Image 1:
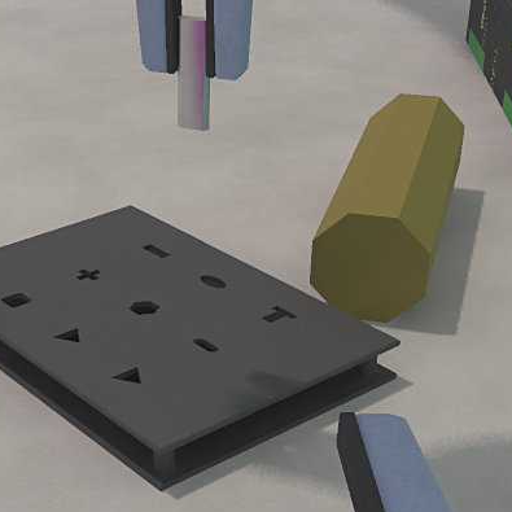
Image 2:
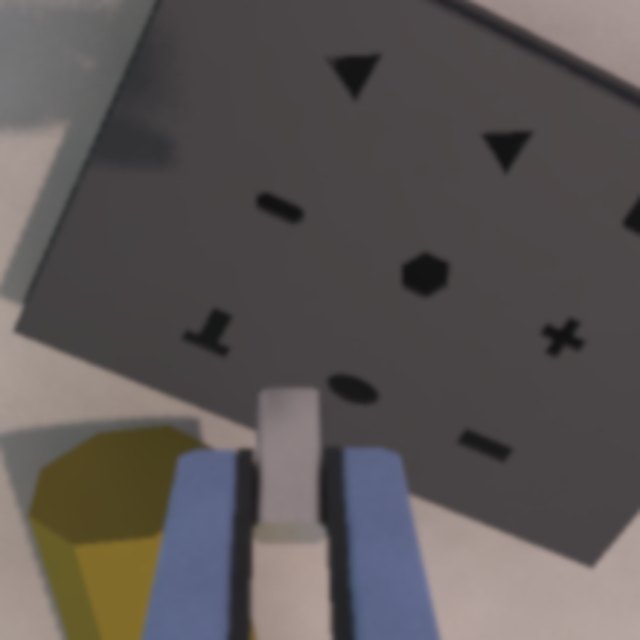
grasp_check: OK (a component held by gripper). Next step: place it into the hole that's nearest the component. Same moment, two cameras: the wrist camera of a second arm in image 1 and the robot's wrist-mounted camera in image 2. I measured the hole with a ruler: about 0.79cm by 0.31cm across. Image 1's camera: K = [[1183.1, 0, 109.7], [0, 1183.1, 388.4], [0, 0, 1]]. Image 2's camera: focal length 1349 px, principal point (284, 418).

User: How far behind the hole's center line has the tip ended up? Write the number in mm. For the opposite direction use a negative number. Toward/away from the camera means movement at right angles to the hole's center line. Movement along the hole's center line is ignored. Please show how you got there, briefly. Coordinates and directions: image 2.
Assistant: Image 2: tip at (290, 398), hole at (279, 208)
Image 1: tip at (193, 127), hole at (206, 344)
Let g be the gap along the axis, d the offset away from image 2's camera, and s the offset to the right in image 2
s ≈ 2.1 mm
In image 2 it looks 21.9 mm out along the axis: 0.44 g + 0.9 d - 0.01 s = 21.9
In image 1 it looks 49.5 mm out along the axis: 0.87 g + 0.45 d + 0.2 s = 49.5
Solving: g = 58.6 mm, d = -4.3 mm
Answer: -4.3

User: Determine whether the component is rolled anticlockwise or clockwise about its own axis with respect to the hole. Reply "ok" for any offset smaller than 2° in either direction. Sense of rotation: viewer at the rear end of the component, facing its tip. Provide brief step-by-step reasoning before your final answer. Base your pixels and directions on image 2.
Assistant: Across its tip, its midline runs from (258, 398) to (323, 398)
Matched to the hole, that would run from (262, 386) to (319, 410)
So it's rolled about 27° anticlockwise
Answer: Anticlockwise

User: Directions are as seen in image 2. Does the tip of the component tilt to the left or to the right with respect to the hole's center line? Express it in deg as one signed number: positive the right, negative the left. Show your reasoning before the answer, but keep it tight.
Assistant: Tip at (290, 398)
20 mm back along its center line: (289, 505)
If it were straight, that would be at (289, 505)
The difference has a component of 0.0 px to the left
At about 9.54 px/mm, that's 0.0 / 9.54 = 0.0 mm
Its rear end leans asin(0.0 / 20) = 0° that way
Answer: 0
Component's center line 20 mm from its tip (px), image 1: (194, 39)
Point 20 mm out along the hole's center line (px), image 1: (207, 274)
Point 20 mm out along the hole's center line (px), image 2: (277, 271)
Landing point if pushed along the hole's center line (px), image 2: (294, 182)
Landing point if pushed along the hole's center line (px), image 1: (191, 350)
